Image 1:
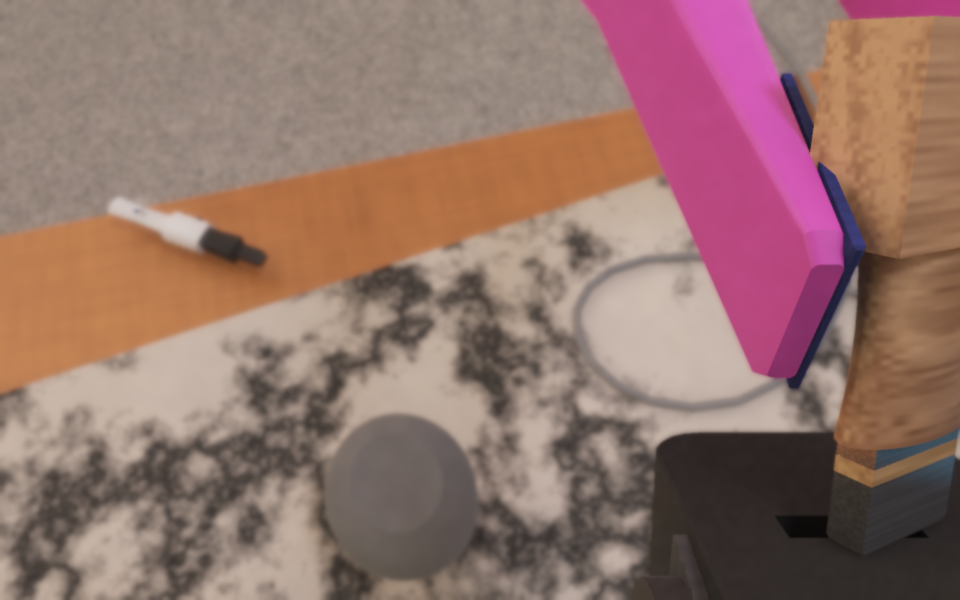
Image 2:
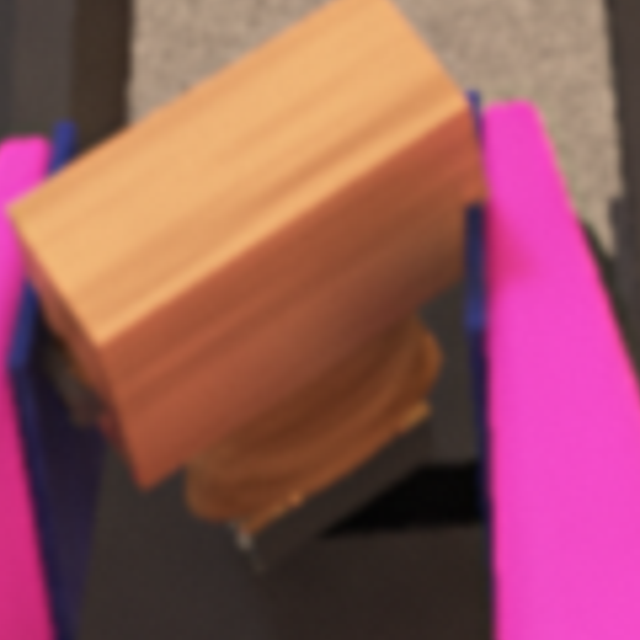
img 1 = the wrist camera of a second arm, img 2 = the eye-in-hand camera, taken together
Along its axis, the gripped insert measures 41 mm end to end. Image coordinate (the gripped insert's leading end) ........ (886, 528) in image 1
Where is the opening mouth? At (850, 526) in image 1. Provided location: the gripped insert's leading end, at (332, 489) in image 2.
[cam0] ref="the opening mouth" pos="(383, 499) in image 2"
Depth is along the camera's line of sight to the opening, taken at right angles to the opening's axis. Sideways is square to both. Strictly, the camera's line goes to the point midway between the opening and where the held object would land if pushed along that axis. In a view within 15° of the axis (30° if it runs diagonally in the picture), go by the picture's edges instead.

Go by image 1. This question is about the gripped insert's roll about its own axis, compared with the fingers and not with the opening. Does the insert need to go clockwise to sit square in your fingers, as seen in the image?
Yes
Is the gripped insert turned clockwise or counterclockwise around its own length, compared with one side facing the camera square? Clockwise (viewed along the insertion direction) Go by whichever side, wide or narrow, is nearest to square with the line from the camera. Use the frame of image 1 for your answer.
clockwise
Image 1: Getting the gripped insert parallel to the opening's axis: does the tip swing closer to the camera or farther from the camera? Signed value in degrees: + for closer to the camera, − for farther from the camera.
1
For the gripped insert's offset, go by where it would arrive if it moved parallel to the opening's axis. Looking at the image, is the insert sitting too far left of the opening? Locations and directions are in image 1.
No
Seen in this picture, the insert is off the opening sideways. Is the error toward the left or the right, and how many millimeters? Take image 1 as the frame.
Toward the right, 2.8 mm
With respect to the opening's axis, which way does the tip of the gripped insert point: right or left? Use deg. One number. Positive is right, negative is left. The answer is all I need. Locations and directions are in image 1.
-1
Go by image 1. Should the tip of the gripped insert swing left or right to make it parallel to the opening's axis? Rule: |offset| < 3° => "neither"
neither
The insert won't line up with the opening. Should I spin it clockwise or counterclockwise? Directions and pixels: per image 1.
Spin it 31° clockwise.
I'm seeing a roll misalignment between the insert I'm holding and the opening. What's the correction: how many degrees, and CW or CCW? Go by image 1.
31° CW
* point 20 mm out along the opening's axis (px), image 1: (877, 303)
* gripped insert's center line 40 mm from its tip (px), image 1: (956, 41)
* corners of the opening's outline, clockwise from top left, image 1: (774, 515), (908, 515), (929, 537), (789, 537)
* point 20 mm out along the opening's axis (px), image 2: (350, 366)
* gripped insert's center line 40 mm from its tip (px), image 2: (242, 169)
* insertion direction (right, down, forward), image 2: [0.04, 0.53, 0.85]
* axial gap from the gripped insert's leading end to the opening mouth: 0.2 mm
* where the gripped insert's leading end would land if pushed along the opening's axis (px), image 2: (332, 490)
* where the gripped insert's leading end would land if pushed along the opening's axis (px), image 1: (886, 531)
